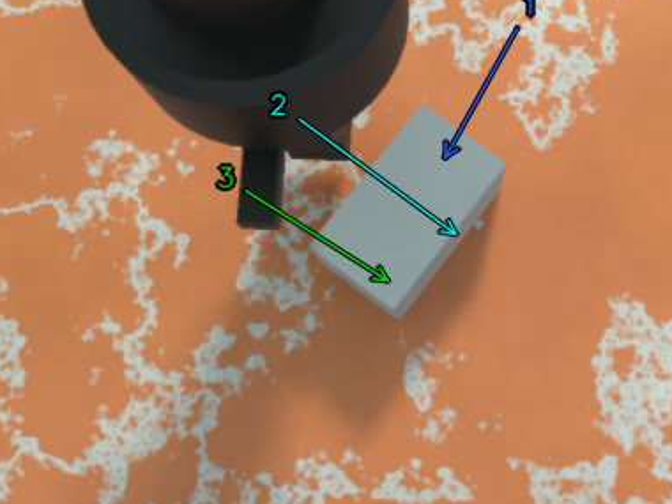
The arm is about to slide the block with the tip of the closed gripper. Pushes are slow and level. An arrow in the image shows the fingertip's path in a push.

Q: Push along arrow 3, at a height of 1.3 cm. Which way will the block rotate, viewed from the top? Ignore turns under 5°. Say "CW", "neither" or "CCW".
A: CCW
